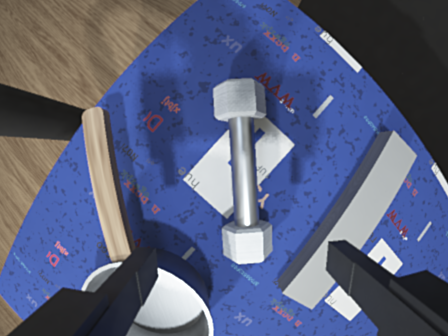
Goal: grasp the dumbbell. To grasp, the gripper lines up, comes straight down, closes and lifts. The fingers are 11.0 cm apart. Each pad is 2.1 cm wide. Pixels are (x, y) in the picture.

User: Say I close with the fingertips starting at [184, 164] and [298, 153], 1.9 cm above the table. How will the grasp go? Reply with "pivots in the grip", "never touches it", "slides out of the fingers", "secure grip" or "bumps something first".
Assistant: secure grip
